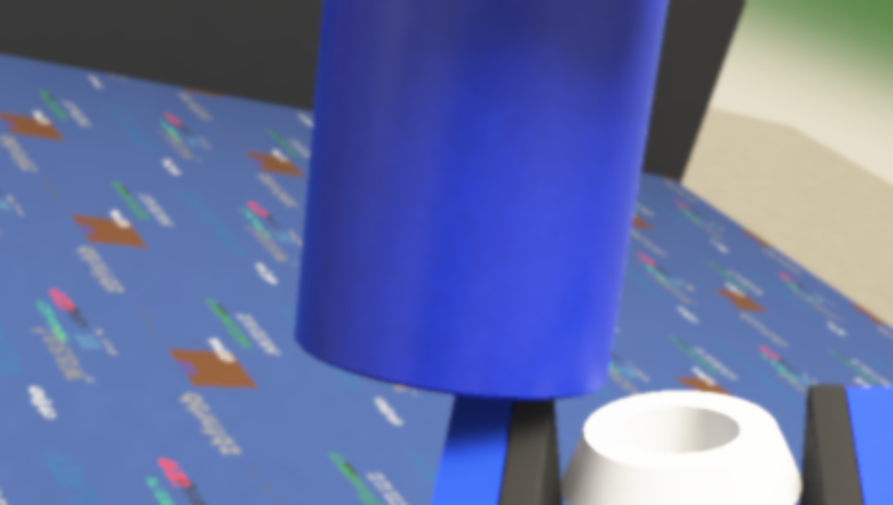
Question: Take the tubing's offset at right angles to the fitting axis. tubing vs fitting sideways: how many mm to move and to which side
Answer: 14.1 mm, right
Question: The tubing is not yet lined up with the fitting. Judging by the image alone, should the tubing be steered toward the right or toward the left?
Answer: Toward the right
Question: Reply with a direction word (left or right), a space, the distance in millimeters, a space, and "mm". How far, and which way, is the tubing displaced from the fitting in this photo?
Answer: left 14.1 mm
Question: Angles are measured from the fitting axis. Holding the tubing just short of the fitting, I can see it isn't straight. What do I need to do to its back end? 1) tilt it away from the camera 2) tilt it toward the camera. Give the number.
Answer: 2
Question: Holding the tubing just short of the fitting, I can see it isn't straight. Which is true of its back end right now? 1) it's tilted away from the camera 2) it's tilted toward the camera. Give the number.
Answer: 1
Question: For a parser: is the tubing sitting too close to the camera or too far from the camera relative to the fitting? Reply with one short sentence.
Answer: It is too far from the camera.
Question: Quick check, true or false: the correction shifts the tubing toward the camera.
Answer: True
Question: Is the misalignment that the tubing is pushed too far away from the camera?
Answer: Yes
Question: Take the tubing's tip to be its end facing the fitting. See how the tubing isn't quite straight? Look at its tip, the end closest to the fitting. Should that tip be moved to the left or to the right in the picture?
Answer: Right
